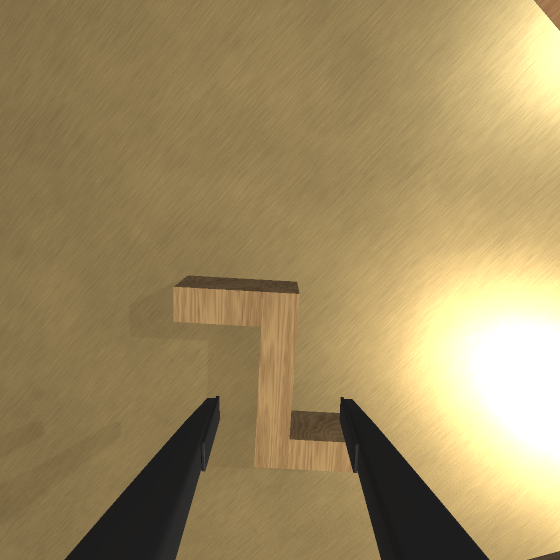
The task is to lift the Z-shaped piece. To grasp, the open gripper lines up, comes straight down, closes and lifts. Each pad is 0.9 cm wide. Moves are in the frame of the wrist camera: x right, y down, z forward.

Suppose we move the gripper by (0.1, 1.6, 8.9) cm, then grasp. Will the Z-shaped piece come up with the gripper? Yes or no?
Yes

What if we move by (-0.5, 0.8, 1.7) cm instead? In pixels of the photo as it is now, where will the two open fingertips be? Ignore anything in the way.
(214, 413) and (321, 414)

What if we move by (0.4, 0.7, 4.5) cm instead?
(242, 391) and (332, 392)

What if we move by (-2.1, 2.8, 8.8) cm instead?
(207, 406) and (280, 406)

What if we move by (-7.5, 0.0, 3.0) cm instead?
(59, 384) and (157, 385)
